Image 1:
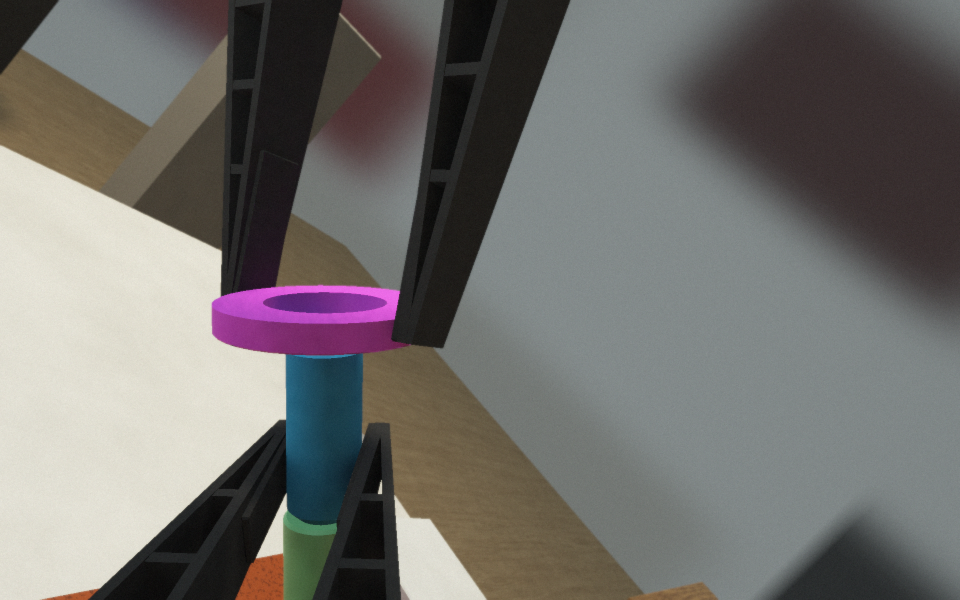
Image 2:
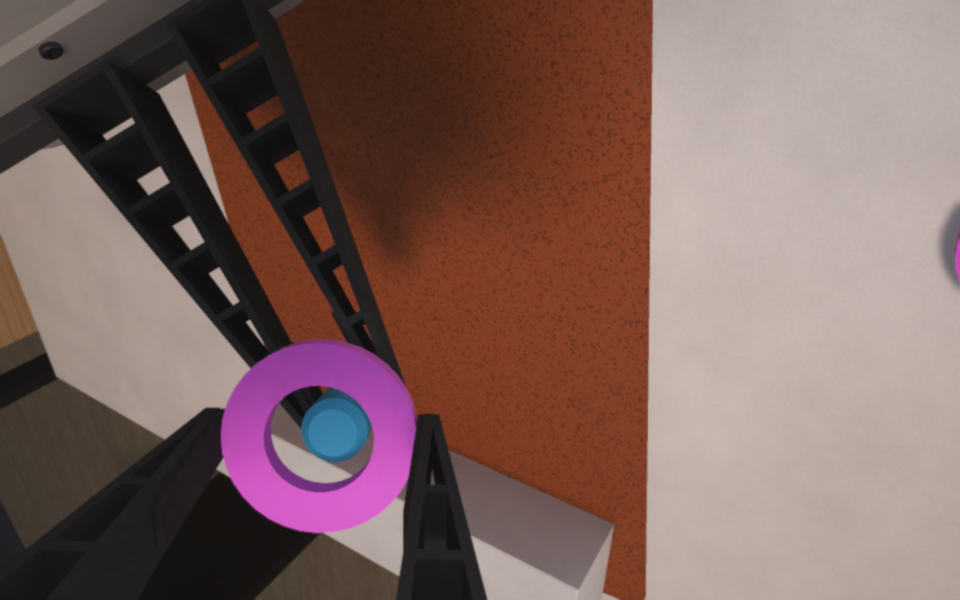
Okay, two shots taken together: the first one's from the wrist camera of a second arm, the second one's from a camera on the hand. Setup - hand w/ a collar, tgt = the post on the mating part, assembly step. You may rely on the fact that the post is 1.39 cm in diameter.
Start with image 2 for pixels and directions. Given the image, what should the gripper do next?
It's lined up and straight, so push it straight on.
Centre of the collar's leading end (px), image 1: (326, 329)
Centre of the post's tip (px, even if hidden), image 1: (324, 338)
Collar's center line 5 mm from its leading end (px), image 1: (326, 301)
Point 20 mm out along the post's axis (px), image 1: (325, 229)
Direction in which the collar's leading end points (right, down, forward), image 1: [-0.04, 0.99, 0.17]
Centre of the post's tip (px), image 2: (332, 433)
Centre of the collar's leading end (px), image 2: (324, 431)
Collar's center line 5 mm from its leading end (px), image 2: (318, 439)
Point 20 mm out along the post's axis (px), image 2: (309, 467)
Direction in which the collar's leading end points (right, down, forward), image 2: [-0.01, -0.11, 0.99]
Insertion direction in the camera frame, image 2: [-0.01, -0.11, 0.99]
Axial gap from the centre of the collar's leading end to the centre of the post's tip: 2 mm
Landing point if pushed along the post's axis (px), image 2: (326, 428)
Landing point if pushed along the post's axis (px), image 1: (326, 340)

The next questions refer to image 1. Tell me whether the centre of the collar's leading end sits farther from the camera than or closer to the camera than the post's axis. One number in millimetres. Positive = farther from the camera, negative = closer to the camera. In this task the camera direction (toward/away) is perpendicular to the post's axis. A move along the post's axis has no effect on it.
-2
